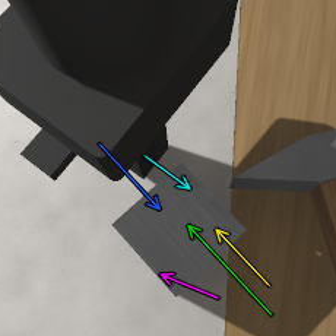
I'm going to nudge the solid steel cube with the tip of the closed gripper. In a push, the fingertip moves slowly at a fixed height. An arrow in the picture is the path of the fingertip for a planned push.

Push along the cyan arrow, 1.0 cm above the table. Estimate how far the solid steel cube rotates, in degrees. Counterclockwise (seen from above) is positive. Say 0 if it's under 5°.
-21
